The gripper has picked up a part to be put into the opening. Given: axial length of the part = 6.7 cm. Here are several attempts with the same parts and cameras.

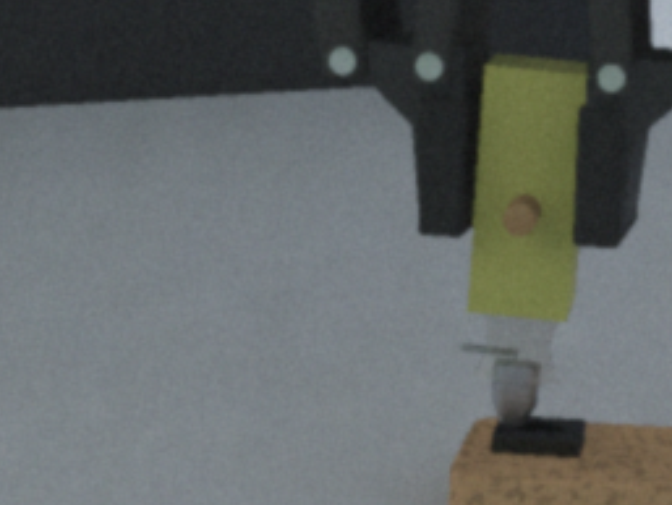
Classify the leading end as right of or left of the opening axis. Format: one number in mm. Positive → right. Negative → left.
-5.0
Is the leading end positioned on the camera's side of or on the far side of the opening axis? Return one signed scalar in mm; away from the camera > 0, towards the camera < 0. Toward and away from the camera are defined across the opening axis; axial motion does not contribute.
0.6
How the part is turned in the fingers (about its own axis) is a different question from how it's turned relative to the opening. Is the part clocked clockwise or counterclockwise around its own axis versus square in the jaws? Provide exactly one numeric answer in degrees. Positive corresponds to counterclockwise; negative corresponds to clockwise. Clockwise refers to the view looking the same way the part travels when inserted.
4
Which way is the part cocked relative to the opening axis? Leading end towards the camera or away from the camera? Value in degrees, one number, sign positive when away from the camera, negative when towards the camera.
1
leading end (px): [512, 423]
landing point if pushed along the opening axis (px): [512, 424]
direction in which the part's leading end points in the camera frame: [-0.10, 0.97, 0.21]

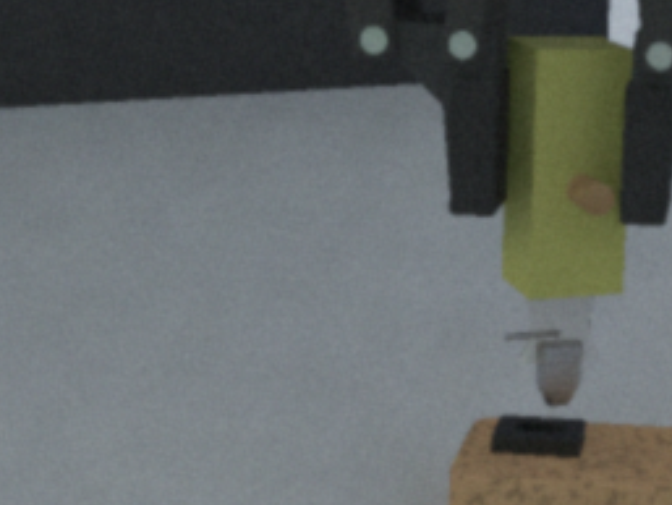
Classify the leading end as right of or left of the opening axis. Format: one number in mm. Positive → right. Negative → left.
3.1
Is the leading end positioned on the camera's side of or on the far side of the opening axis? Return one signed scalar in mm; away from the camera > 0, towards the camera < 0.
0.6
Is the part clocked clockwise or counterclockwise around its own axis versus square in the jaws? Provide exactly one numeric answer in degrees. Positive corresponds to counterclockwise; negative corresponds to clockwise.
26
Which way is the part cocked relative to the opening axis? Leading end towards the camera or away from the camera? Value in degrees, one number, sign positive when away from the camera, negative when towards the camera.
2
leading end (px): [557, 403]
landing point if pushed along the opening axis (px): [556, 426]
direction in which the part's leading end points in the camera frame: [-0.05, 0.98, 0.22]
